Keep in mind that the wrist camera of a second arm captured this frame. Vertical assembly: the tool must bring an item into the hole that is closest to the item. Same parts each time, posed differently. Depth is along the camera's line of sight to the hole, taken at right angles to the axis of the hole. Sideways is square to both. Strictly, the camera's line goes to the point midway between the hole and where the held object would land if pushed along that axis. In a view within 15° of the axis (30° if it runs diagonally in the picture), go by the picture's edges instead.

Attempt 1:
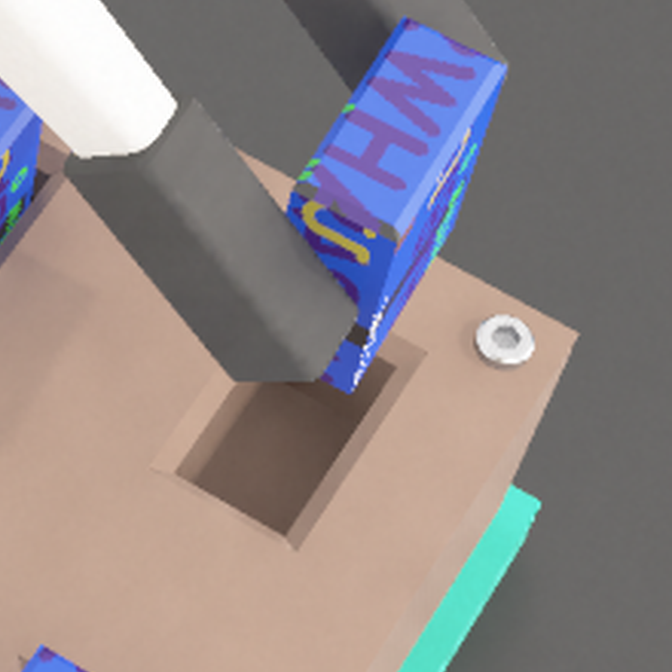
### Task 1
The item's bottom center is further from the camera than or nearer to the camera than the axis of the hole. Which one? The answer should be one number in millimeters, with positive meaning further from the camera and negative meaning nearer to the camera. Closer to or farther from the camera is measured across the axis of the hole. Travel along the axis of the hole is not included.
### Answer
-0.5

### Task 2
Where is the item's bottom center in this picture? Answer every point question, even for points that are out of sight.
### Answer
[352, 290]

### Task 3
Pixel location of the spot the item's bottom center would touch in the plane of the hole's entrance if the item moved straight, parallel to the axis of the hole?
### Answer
[310, 420]

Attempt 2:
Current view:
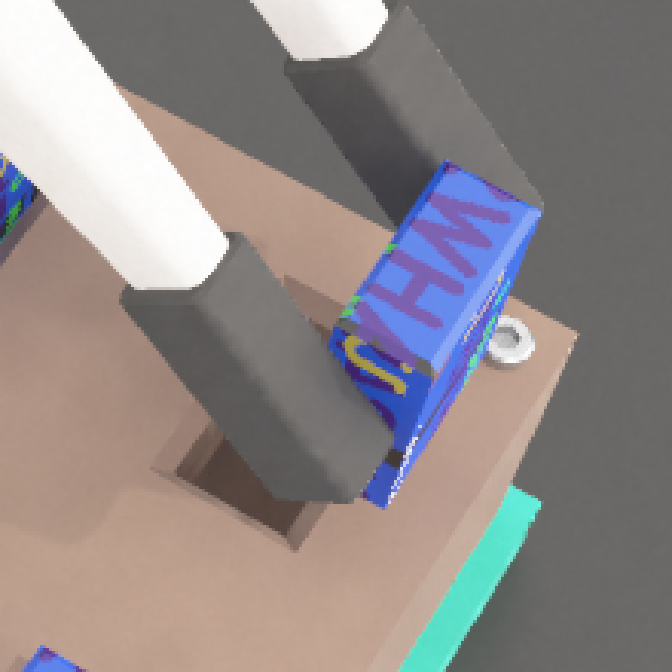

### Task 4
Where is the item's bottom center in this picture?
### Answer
[389, 409]

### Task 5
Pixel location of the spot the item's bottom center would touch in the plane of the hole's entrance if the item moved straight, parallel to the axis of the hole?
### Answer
[379, 435]

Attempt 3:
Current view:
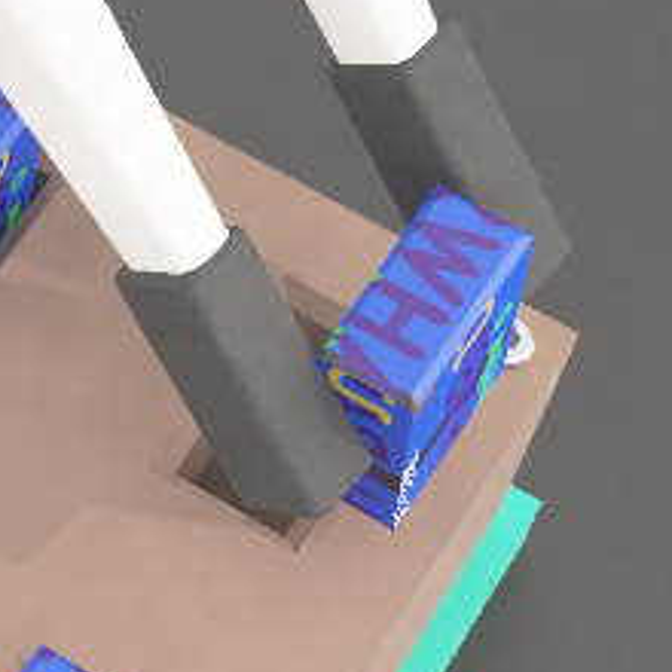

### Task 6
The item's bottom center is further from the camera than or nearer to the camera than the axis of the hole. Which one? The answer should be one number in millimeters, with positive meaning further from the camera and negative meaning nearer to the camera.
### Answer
-1.0

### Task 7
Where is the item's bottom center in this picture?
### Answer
[404, 426]

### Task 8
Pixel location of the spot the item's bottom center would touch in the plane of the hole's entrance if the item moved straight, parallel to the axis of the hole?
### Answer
[393, 454]

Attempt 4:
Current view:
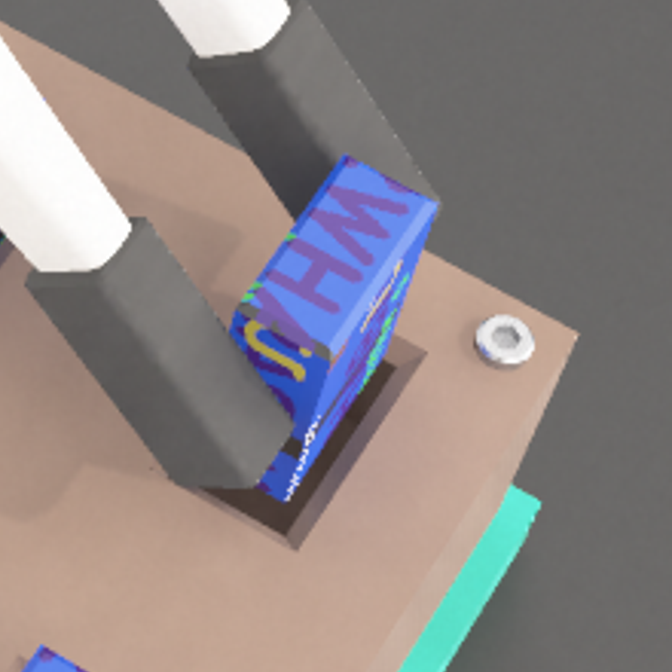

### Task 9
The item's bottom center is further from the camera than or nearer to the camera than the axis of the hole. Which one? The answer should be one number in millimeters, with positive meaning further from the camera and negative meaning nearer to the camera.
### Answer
0.0

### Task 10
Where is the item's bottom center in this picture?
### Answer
[290, 406]

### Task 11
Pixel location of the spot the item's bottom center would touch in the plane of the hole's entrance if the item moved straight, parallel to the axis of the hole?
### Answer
[289, 409]

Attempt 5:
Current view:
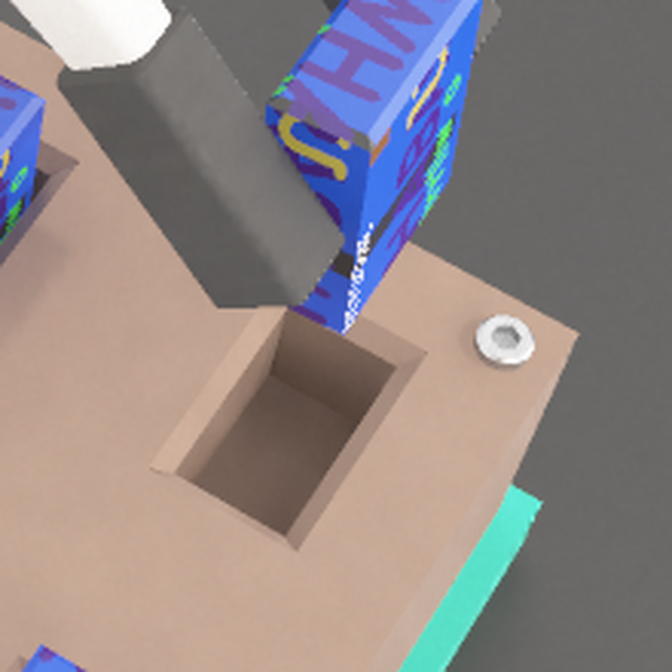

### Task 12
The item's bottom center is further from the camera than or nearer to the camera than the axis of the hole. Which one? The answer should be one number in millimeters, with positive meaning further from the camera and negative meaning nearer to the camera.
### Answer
3.4

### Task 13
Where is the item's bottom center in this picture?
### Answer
[348, 239]

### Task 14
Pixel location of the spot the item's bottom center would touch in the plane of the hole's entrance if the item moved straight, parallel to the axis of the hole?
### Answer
[303, 381]
